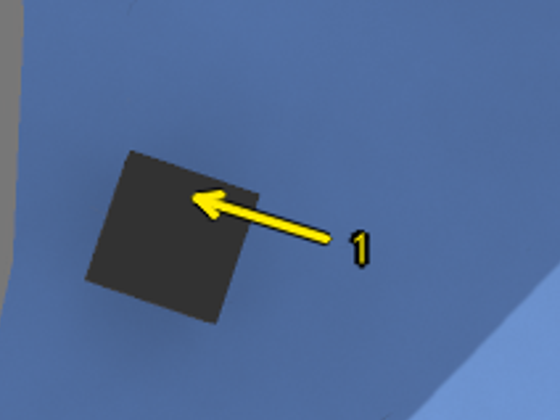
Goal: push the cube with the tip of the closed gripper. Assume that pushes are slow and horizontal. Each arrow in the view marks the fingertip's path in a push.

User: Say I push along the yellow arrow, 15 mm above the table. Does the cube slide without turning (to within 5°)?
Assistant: No
